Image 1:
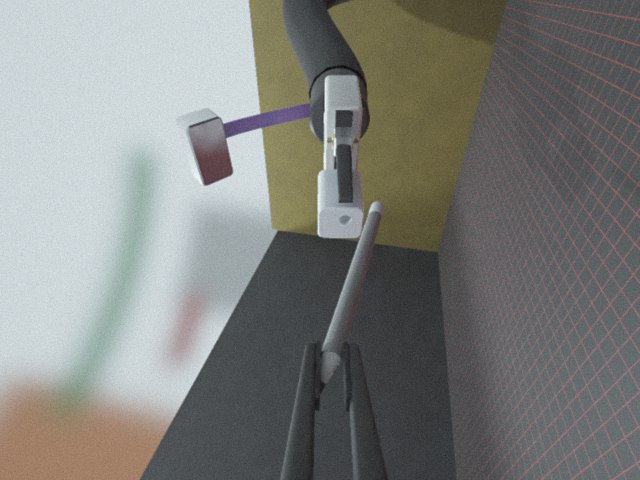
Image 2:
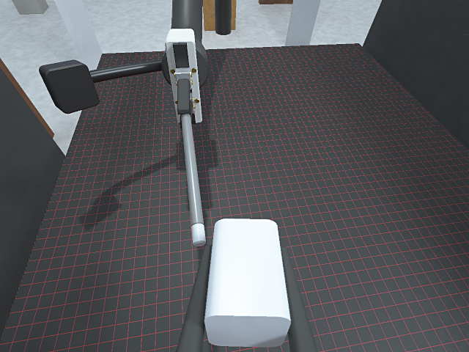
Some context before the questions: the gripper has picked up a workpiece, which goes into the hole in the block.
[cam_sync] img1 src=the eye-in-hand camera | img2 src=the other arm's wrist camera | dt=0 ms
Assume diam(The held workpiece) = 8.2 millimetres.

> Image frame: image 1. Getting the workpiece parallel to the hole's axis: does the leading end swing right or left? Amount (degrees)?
Left, 14°
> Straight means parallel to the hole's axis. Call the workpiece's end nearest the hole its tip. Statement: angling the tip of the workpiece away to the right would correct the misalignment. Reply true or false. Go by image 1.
false
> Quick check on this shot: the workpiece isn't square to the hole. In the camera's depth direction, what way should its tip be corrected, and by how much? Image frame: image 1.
Toward the camera, 14°
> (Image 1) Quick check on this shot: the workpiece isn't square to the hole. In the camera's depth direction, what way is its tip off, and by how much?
Away from the camera, 14°
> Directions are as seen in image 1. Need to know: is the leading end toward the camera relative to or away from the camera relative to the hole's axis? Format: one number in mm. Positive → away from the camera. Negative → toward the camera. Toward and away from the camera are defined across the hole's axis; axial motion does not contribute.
-19.7
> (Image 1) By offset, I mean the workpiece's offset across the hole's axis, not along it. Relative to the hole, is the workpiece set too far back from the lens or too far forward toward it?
Too far forward toward the lens, 19.7 mm.
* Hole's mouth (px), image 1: [345, 219]
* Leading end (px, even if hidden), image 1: [377, 206]
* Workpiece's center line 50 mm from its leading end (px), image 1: [363, 252]
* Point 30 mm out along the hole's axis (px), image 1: [346, 252]
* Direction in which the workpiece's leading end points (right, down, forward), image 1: [0.28, -0.56, 0.78]
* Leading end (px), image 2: [199, 244]
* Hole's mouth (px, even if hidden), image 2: [236, 241]
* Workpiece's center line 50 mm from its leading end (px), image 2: [192, 178]
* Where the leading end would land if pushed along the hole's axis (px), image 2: [197, 260]
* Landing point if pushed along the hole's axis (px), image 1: [376, 195]
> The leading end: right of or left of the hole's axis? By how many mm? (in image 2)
Left, 21.1 mm
